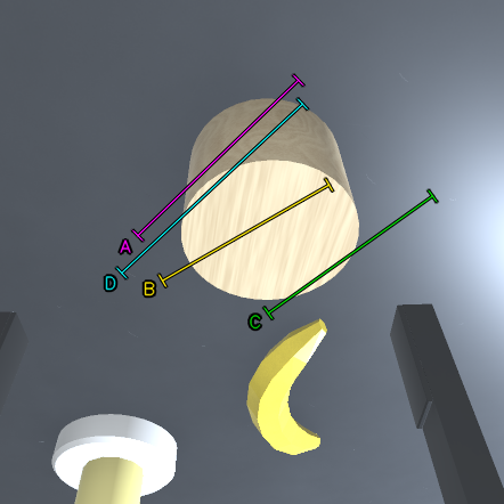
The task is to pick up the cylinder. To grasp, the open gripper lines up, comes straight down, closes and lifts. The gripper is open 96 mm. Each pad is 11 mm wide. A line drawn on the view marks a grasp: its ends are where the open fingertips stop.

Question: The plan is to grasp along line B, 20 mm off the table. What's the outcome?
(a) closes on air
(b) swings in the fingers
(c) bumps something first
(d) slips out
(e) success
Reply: c
